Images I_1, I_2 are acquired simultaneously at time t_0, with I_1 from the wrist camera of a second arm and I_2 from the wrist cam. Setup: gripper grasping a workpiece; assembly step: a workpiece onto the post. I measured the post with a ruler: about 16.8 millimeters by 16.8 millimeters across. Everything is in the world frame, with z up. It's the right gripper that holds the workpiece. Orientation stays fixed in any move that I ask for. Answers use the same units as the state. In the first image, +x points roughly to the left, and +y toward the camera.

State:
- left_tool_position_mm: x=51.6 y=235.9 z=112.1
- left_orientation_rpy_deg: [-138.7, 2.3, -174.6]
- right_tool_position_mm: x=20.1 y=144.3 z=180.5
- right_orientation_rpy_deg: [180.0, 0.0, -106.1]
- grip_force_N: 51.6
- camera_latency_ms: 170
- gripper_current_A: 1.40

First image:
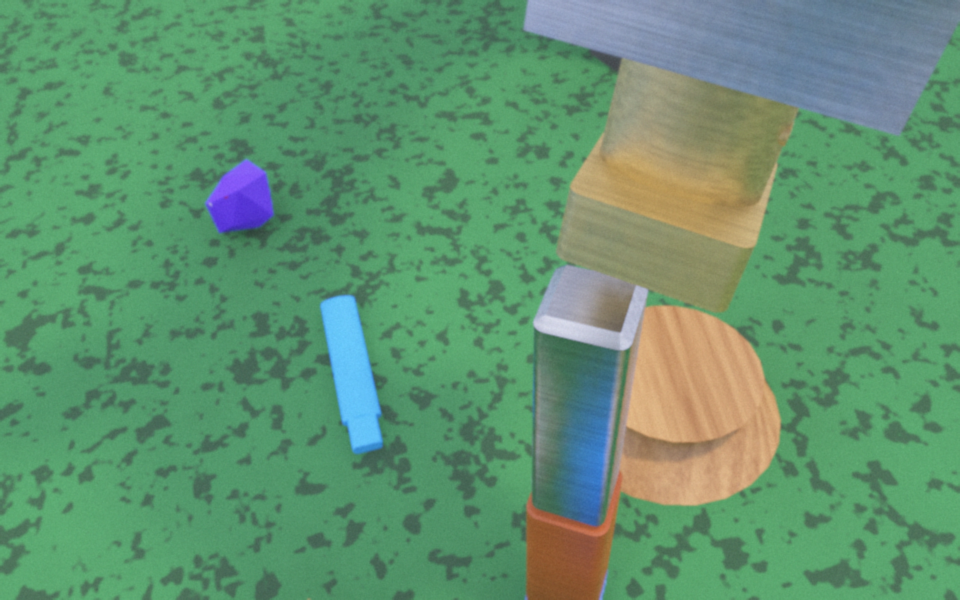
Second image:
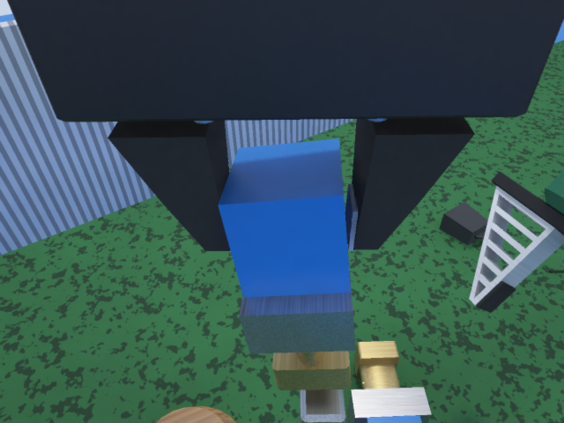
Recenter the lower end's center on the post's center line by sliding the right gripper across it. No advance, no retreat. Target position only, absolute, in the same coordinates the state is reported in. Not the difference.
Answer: x=29.5 y=144.8 z=180.5

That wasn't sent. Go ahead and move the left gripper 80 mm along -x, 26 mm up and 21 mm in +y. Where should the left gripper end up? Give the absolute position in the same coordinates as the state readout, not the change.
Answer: x=-28.4 y=256.9 z=138.1
